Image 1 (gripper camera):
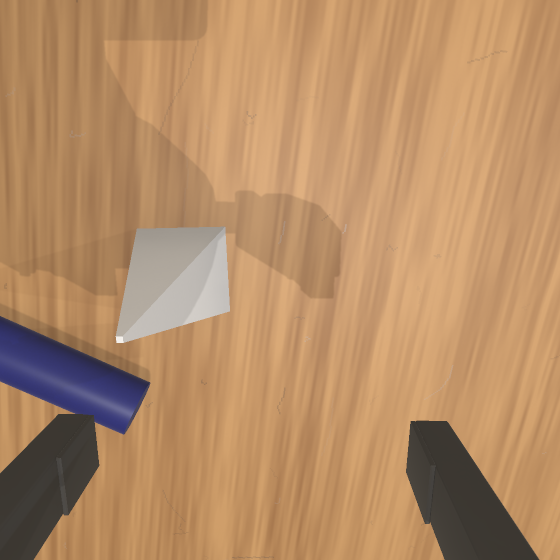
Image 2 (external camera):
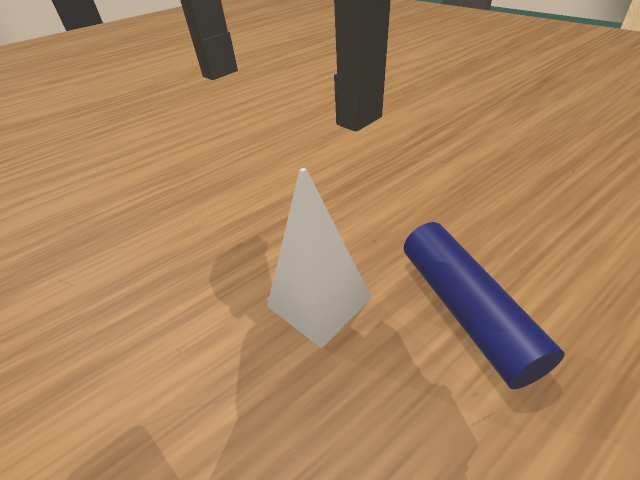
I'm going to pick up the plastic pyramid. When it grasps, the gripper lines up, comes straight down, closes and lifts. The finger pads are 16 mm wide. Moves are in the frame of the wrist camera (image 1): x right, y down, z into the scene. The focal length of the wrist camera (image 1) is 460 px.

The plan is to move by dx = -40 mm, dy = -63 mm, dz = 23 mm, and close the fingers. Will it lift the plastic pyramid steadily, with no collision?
No.

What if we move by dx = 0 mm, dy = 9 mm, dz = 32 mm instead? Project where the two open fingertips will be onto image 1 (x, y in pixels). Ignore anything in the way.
[133, 433] and [381, 438]

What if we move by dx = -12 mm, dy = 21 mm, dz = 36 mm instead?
[105, 464] and [346, 469]
